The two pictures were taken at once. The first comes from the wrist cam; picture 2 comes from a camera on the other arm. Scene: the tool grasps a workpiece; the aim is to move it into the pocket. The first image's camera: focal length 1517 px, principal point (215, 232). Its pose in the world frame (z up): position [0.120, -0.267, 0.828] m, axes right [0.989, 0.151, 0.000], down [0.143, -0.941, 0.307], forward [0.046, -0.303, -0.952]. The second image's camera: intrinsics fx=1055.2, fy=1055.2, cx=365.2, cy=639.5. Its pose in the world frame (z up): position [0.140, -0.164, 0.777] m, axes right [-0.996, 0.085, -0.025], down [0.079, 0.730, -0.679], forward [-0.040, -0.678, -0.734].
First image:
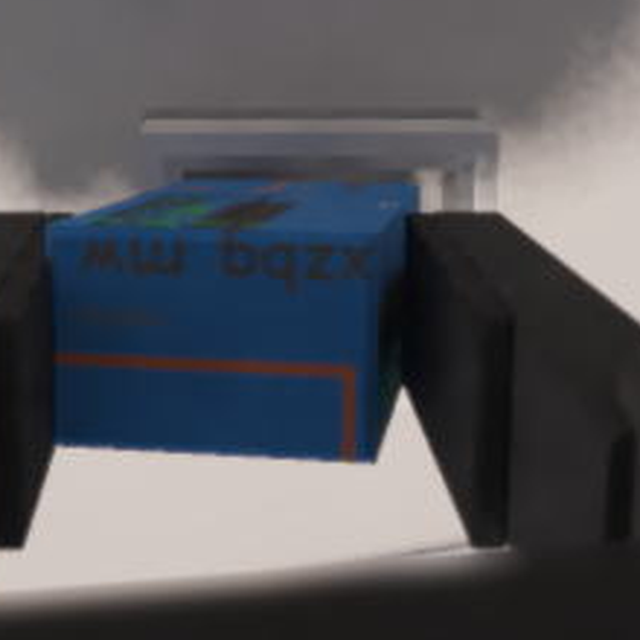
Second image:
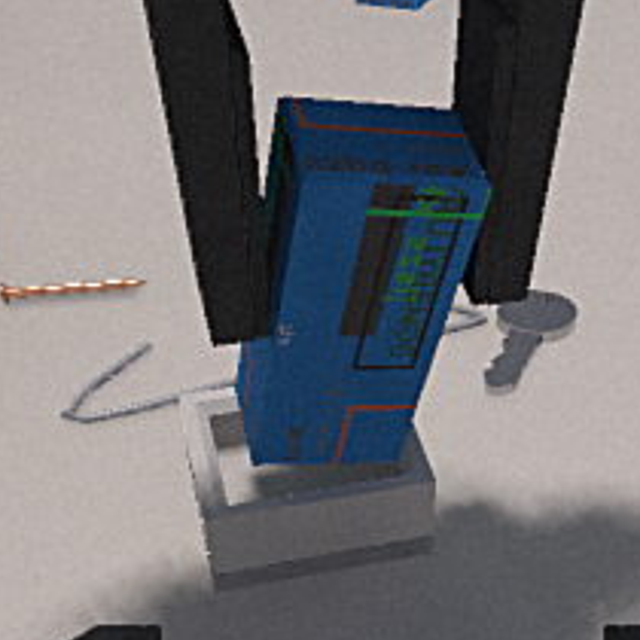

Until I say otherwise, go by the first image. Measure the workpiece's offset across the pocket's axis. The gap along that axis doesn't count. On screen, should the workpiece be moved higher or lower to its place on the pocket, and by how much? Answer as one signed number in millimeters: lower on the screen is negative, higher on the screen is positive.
-2.2 mm

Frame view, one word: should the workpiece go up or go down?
down

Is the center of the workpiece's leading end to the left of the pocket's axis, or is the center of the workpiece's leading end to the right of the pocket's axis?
Left

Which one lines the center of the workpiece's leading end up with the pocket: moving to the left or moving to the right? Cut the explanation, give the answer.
Right

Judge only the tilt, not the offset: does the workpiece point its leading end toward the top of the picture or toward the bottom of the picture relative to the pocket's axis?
Down

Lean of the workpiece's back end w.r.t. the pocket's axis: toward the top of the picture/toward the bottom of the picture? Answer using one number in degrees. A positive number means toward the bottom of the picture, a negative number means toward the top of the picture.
-5

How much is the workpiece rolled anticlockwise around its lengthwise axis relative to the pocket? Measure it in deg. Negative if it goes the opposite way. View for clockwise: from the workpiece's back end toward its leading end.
0

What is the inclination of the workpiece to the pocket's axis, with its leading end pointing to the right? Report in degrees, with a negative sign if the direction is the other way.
11

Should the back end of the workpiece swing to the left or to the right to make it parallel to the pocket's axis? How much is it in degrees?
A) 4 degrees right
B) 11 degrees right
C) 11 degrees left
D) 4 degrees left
B

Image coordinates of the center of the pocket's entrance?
(317, 272)

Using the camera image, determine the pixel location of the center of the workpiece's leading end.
(302, 260)

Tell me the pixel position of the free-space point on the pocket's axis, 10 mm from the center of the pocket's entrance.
(323, 291)

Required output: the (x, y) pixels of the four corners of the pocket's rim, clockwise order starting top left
(180, 173), (457, 173), (451, 369), (181, 369)

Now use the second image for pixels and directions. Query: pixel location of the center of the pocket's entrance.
(303, 436)

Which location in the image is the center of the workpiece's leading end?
(315, 428)

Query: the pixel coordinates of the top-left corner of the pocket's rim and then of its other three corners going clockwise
(206, 407), (372, 381), (403, 467), (226, 497)

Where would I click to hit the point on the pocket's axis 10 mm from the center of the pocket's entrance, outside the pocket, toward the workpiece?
(300, 394)

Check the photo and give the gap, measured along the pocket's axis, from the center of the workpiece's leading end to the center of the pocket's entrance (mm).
3.6 mm

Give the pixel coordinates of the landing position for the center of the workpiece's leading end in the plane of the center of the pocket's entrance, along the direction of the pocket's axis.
(316, 443)

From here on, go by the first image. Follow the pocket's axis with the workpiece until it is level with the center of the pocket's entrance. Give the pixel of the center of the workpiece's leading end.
(301, 254)

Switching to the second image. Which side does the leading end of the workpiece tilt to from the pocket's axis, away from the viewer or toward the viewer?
Away

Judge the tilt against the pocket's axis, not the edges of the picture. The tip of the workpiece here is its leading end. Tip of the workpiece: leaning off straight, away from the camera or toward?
Away

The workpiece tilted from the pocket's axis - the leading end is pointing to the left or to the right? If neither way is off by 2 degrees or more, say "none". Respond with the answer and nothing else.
Left

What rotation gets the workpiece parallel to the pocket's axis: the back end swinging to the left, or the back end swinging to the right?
Left
